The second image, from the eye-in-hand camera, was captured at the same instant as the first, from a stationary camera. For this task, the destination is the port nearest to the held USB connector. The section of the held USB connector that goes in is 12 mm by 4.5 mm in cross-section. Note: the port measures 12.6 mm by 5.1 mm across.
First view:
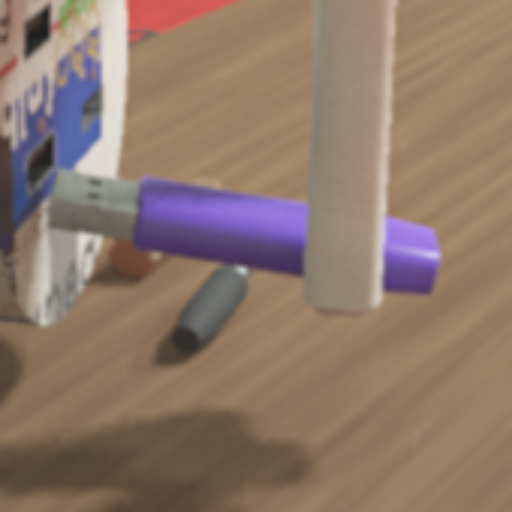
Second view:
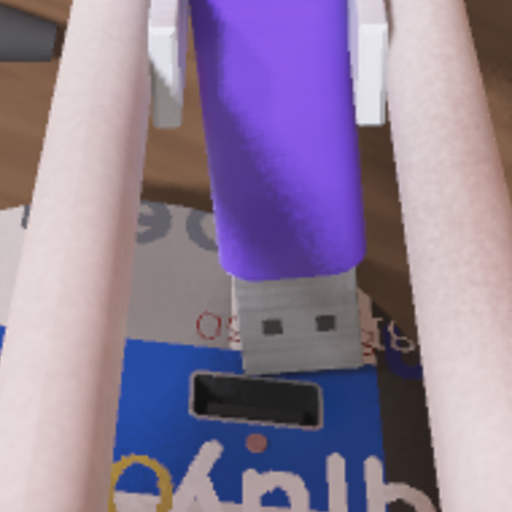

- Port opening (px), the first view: (41, 162)
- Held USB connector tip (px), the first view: (51, 197)
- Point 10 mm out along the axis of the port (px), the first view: (109, 167)
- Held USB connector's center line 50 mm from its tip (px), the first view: (407, 258)
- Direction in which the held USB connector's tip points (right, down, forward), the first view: [-0.99, -0.17, 0.00]
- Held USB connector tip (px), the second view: (303, 358)
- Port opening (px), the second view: (256, 400)
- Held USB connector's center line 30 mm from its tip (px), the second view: (277, 94)
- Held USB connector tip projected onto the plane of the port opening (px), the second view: (298, 377)
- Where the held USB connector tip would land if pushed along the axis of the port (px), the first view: (32, 195)

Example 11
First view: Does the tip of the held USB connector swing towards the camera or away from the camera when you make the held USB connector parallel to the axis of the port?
Away

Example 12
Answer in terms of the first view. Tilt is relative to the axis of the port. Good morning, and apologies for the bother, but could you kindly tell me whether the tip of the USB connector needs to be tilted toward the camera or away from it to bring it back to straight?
Away

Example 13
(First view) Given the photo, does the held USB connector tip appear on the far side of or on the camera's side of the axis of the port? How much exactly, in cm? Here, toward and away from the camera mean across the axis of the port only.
Camera's side, 0.29 cm

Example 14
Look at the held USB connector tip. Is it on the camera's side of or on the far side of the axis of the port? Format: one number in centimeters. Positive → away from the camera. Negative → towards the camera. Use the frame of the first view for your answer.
-0.29

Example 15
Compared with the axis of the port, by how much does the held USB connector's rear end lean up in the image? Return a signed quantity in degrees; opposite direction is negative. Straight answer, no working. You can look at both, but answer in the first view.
-5
